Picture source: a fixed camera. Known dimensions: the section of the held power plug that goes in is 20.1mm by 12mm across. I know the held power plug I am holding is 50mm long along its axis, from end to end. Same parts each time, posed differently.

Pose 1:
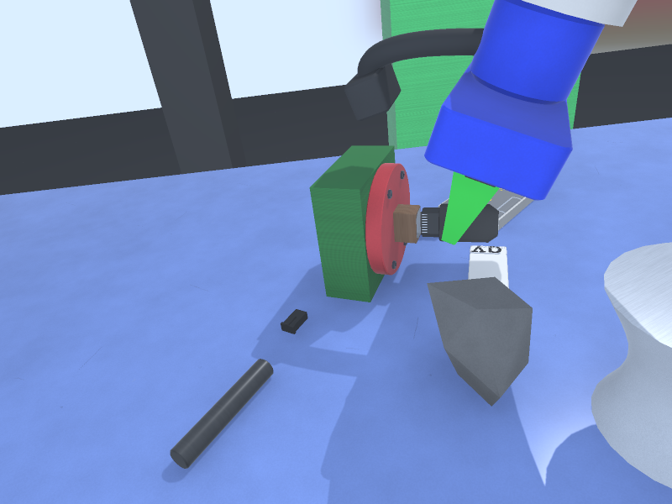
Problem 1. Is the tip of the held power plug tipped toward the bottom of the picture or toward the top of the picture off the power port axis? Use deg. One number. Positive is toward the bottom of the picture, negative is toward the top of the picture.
3

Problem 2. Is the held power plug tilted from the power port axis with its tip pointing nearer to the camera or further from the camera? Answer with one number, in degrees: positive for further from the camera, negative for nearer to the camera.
-3

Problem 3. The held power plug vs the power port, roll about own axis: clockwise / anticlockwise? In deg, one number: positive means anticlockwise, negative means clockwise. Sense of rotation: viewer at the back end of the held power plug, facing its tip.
-21
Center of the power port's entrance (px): x=418, y=224
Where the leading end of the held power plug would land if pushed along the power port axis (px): x=419, y=222
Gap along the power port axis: 0.0022 m

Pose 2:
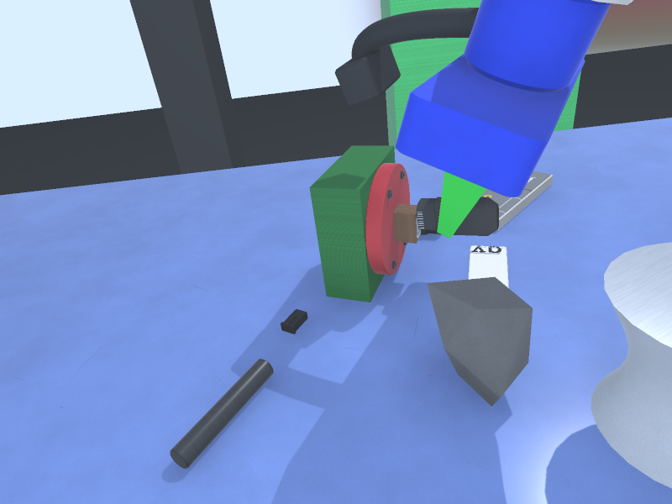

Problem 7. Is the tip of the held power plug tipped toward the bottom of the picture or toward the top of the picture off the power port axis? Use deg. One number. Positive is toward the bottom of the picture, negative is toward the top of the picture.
3

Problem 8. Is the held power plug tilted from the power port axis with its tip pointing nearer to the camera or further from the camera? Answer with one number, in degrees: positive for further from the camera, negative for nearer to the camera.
6

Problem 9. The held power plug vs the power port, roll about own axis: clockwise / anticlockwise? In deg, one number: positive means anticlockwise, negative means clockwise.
1
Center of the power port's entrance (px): x=418, y=224
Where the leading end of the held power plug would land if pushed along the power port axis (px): x=416, y=215
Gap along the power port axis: 0.0026 m

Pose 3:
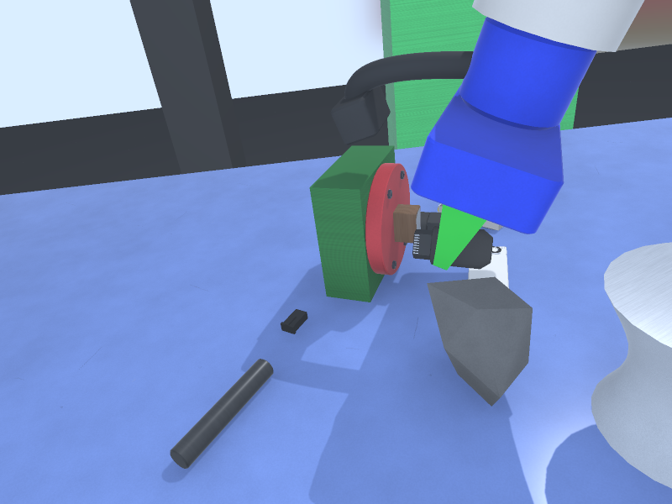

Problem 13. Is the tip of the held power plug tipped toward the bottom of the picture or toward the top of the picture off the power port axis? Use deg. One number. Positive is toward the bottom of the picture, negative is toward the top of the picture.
0

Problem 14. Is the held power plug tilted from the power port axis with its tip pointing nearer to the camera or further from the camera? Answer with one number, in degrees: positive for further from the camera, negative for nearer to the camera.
0

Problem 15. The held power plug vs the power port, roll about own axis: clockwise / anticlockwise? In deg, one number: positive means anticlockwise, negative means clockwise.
-29
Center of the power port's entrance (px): x=418, y=224
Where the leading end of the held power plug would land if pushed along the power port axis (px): x=414, y=243
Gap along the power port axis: 0.0002 m

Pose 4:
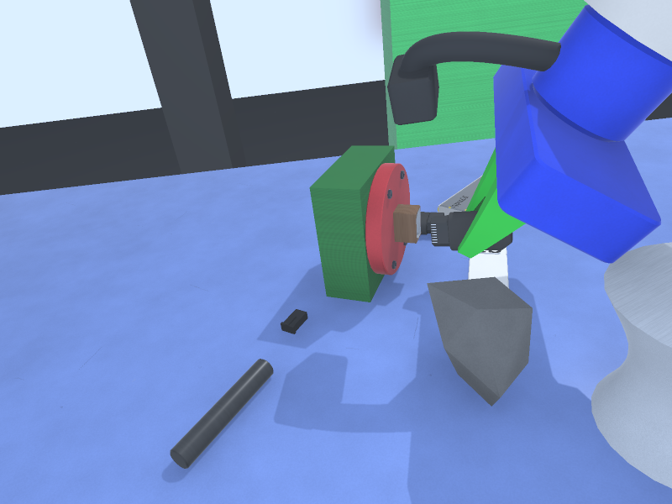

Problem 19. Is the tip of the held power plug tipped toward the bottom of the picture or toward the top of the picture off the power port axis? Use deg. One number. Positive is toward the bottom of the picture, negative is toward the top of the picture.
6

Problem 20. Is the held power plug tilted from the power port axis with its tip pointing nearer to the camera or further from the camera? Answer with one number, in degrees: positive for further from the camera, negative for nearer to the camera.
8

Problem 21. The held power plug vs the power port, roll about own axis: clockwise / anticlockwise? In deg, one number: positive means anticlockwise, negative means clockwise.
-16
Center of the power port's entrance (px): x=418, y=224
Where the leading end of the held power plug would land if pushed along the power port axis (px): x=416, y=230
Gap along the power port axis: 0.0117 m

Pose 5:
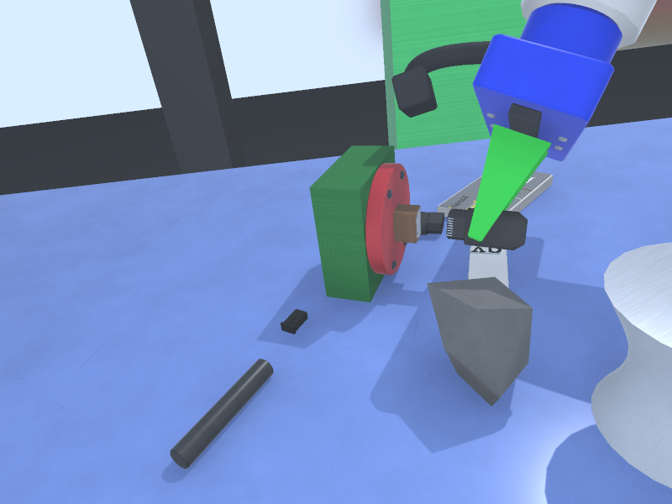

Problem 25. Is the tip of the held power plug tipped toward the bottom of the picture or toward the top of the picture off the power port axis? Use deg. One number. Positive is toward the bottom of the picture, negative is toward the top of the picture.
-2

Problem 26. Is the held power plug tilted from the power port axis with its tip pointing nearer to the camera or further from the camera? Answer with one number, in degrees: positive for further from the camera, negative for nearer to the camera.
3

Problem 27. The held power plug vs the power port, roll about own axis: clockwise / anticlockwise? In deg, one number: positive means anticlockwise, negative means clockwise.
-12
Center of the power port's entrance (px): x=418, y=224
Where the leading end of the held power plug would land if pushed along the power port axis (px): x=420, y=222
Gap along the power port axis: 0.0197 m

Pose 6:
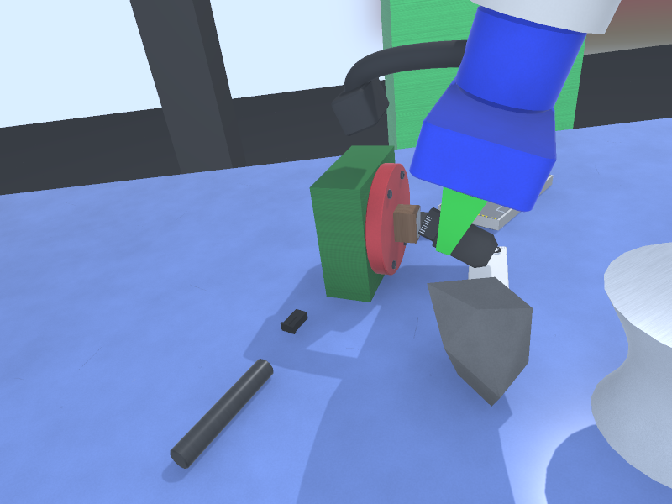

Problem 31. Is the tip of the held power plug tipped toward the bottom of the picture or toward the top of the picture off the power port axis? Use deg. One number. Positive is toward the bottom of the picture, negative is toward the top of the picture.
-23

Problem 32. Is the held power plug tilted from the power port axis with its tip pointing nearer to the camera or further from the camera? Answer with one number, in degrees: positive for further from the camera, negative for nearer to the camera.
-3

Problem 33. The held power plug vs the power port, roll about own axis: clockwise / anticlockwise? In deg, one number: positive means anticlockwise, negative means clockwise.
-14
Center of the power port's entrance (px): x=418, y=224
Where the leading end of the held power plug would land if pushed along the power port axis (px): x=418, y=221
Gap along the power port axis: 0.0043 m

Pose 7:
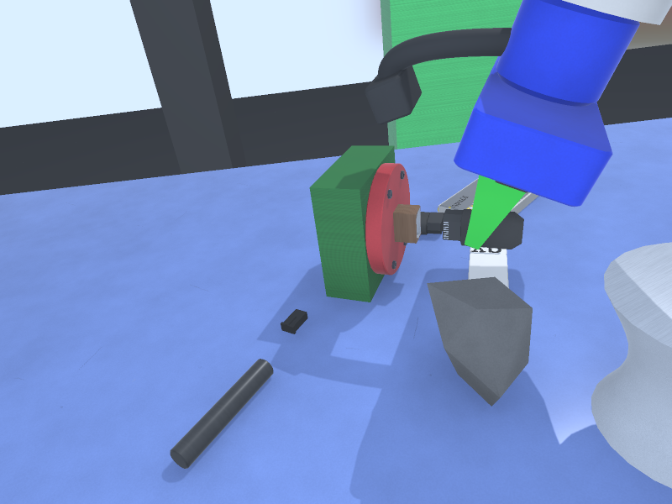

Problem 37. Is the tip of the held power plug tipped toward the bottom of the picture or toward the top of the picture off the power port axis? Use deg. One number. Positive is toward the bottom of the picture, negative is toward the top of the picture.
0

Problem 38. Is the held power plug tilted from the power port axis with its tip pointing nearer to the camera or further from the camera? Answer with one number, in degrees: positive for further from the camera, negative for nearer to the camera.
0

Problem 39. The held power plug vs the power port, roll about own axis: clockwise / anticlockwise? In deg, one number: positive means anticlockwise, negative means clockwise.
0
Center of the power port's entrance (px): x=418, y=224
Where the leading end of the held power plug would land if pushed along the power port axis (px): x=418, y=224
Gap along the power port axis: 0.0177 m

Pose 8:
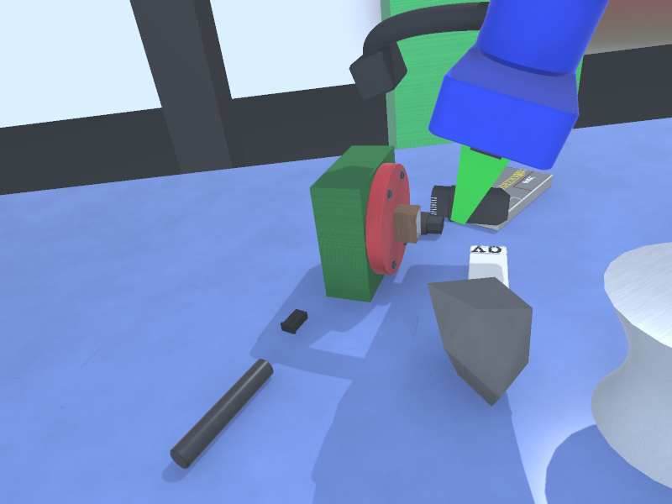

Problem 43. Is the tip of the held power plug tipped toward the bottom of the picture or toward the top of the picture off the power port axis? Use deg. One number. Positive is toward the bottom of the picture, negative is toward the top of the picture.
-1

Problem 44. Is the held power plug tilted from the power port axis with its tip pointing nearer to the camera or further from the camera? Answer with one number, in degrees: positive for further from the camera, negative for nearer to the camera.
-1

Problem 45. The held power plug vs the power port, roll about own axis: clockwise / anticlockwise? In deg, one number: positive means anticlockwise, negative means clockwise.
0
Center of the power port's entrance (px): x=418, y=224
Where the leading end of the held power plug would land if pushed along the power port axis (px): x=421, y=201
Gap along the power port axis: 0.0078 m
